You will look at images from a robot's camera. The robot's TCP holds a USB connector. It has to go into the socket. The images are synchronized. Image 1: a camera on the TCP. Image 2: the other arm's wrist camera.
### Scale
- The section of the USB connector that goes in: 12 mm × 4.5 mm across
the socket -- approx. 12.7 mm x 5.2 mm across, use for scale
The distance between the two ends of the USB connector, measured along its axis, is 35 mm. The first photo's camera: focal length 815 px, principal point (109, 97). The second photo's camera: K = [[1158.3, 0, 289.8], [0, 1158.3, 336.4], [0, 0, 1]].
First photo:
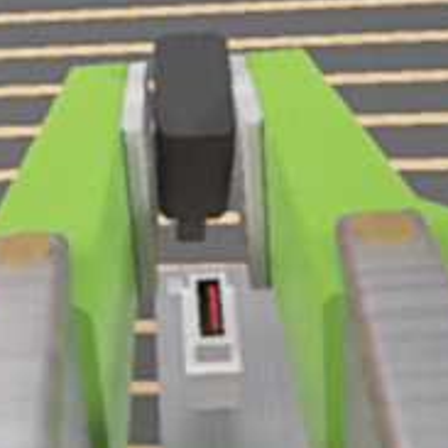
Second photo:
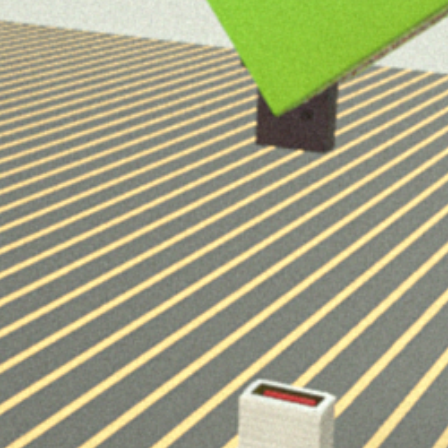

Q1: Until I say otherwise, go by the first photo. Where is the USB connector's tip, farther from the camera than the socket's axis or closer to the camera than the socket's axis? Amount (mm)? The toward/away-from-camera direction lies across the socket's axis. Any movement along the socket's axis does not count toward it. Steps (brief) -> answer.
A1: The first photo: leading end at (188, 209), socket at (209, 307)
The second photo: leading end at (294, 147), socket at (288, 395)
Let g be the gap along the axis, d the offset away from the first photo's camera, and s the offset to the right in the first photo
s ≈ -3.1 mm
In the first photo it looks 15.5 mm out along the axis: 0.35 g + 0.93 d + 0.02 s = 15.5
In the second photo it looks 39.2 mm out along the axis: 0.9 g + 0.17 d + 0.4 s = 39.2
Solving: g = 45.0 mm, d = -0.2 mm
=> 0.2 mm closer
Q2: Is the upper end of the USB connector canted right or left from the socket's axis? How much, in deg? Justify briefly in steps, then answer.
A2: Leading end at (188, 209)
30 mm back along its center line: (192, 104)
If it were straight, that would be at (182, 105)
The difference has a component of 11.0 px right
At about 7.48 px/mm, that's 11.0 / 7.48 = 1.5 mm
Its upper end leans asin(1.5 / 30) = 3° that way, so its leading end points left
=> 3 degrees right
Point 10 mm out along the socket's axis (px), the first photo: (209, 288)
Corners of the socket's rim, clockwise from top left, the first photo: (195, 279), (219, 277), (225, 336), (199, 337)
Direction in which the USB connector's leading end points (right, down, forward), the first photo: [0.06, 0.58, 0.81]
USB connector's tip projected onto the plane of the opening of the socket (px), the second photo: (282, 402)
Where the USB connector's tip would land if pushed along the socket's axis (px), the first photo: (195, 309)
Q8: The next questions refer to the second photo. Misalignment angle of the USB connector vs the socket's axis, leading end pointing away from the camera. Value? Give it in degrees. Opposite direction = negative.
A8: -3
